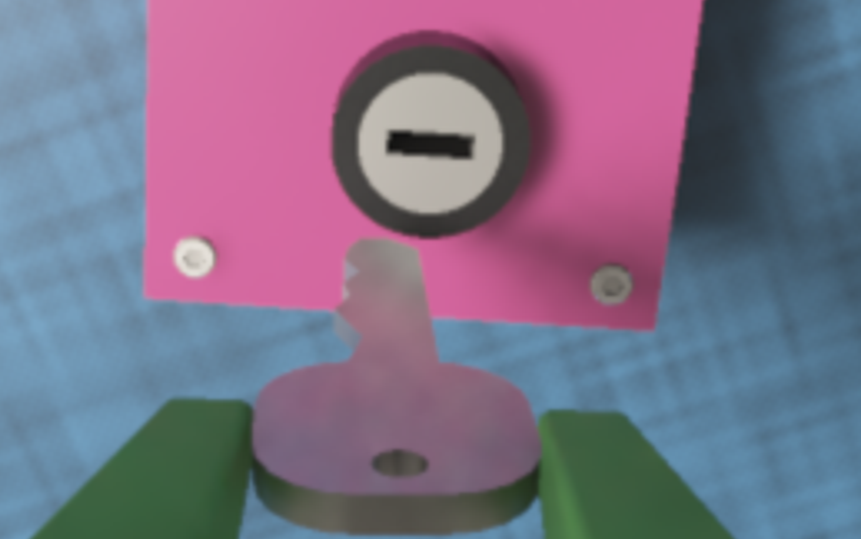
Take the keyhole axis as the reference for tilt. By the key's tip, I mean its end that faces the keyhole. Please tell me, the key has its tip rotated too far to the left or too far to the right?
Too far to the left.

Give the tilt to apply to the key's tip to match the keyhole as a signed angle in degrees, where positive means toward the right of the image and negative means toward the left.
+3°

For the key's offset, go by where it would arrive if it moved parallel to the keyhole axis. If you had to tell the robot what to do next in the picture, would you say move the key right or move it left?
I'd say move it right.

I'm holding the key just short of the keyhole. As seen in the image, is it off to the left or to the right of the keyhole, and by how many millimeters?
To the left, 6 mm

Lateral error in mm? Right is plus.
-6 mm

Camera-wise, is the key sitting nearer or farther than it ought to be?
farther

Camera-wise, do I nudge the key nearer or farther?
nearer

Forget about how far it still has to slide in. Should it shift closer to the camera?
Yes
